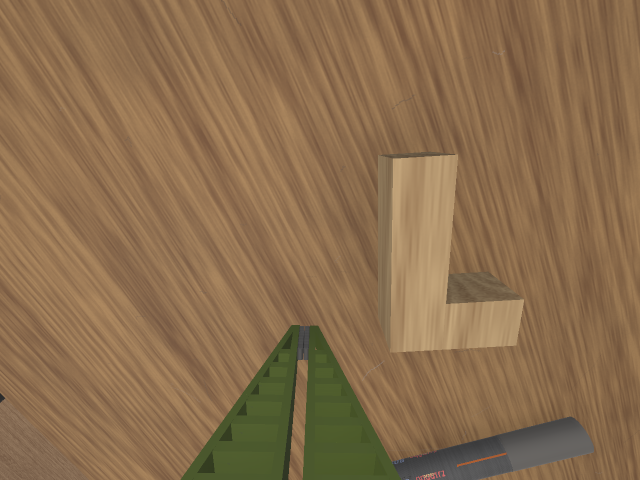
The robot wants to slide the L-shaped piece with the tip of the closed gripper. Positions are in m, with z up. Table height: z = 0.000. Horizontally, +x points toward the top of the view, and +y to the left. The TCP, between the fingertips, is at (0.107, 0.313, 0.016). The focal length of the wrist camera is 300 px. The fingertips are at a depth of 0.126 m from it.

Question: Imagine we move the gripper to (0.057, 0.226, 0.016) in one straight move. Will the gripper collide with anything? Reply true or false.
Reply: false
